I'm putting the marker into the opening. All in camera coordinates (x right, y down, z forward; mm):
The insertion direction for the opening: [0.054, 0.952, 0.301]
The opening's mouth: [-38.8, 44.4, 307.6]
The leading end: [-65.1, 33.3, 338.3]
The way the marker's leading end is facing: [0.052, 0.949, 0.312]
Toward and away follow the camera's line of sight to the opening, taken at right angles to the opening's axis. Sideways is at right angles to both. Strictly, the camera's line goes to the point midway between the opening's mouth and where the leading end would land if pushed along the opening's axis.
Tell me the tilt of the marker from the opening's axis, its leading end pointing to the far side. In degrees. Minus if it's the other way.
0.7

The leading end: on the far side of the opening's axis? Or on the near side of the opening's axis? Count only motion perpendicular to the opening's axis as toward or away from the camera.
far side

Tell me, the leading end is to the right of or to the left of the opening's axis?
left
